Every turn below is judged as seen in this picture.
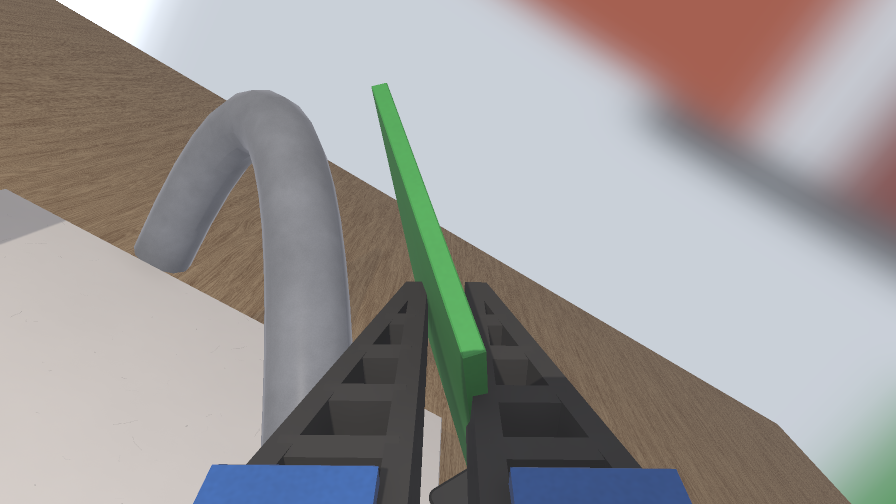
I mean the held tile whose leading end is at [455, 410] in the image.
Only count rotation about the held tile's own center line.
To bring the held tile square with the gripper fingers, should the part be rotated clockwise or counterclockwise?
Clockwise

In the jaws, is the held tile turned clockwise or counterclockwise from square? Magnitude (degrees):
Counterclockwise, 17°
